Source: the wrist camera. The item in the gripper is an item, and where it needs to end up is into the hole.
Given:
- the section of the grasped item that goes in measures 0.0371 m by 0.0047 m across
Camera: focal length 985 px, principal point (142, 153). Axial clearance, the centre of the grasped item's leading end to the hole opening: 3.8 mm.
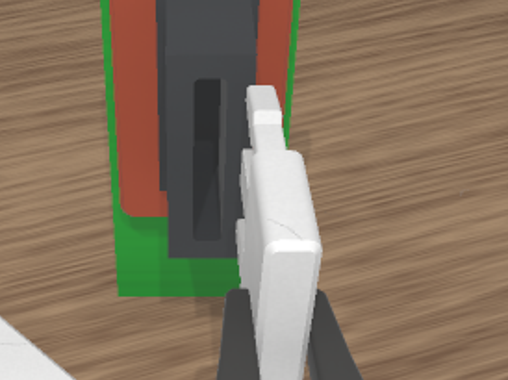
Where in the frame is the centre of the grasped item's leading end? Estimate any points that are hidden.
(254, 164)
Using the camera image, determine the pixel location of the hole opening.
(208, 165)
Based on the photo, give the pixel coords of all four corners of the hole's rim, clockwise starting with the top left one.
(193, 78), (227, 78), (222, 240), (192, 240)
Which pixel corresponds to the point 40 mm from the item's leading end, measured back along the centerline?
(279, 334)
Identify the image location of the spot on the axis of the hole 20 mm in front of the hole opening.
(212, 241)
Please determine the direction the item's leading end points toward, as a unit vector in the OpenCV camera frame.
[0.00, -0.61, 0.79]
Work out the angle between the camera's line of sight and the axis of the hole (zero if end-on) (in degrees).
39 degrees
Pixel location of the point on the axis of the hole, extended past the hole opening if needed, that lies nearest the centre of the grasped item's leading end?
(209, 178)
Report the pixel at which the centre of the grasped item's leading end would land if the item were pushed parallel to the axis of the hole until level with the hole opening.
(252, 150)
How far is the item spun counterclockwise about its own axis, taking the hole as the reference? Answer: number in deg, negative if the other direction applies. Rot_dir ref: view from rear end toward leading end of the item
-1
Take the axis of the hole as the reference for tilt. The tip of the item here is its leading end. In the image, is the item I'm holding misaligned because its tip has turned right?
No
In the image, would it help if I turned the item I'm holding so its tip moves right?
Yes
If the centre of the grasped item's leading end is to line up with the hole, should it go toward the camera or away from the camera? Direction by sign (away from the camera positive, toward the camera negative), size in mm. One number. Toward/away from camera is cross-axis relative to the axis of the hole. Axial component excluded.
+3
